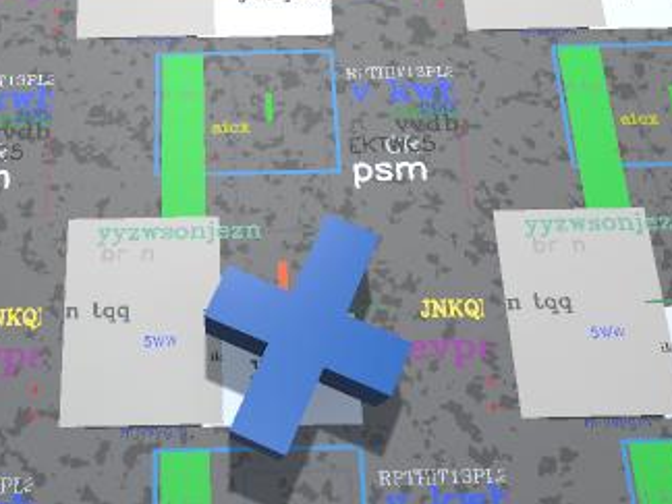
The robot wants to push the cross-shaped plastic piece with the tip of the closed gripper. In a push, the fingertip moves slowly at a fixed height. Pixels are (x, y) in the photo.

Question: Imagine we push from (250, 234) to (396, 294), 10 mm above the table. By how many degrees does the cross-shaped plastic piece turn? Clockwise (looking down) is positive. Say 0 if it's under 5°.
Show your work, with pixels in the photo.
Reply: In the photo, it goes mostly right.
The center of mass is at (303, 337).
The push's line passes above the center of mass.
Pushing right, above the center of mass, turns it clockwise.
Answer: 46
